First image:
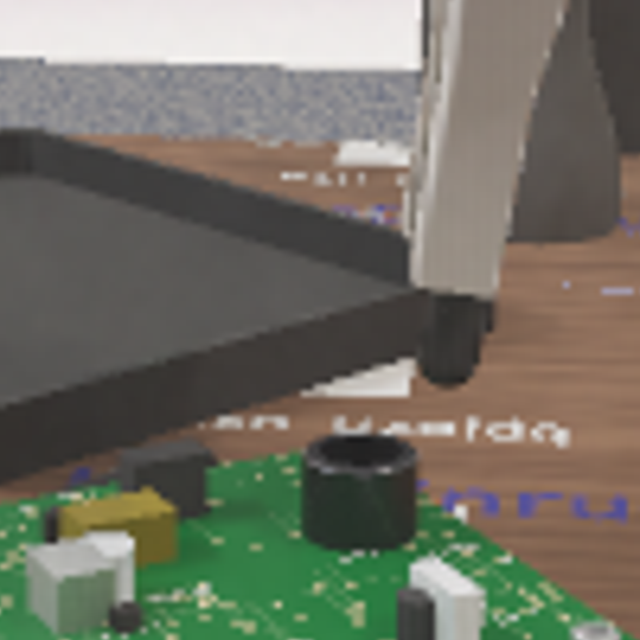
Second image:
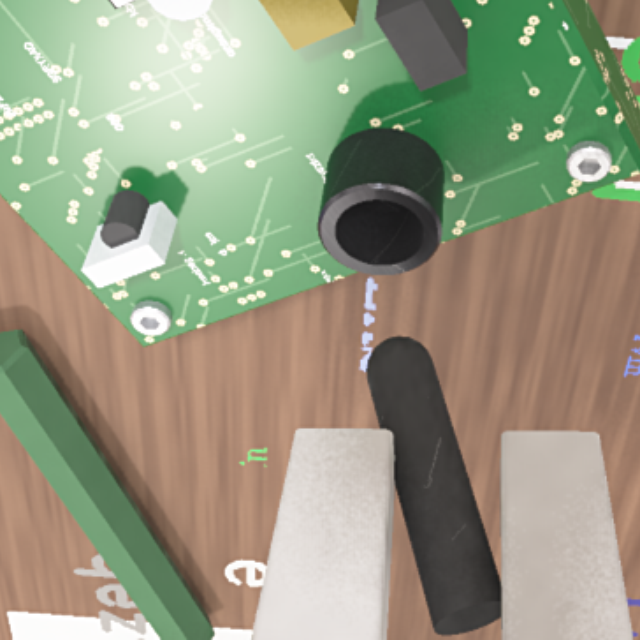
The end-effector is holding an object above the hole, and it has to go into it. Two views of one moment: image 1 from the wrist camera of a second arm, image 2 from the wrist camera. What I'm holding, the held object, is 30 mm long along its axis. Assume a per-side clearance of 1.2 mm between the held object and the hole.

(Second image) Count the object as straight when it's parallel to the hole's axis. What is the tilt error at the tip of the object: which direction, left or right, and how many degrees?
Left, 19°
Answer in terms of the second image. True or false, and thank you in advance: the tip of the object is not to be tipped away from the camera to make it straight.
False
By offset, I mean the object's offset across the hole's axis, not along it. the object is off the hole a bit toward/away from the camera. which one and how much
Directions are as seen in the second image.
away, 9.2 mm
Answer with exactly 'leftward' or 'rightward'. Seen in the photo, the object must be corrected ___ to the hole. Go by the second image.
leftward
